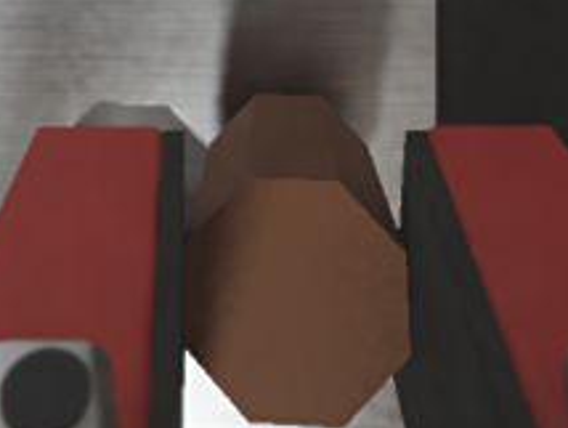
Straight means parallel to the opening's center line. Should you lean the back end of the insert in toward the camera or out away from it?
away
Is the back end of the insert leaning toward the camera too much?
Yes
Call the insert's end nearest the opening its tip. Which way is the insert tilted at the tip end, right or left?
Right
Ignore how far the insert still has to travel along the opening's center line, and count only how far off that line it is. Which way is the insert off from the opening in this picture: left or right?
right
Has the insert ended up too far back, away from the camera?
No
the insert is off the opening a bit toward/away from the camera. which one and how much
toward, 1.4 mm
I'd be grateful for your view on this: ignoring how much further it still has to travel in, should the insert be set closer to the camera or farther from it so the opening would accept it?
farther
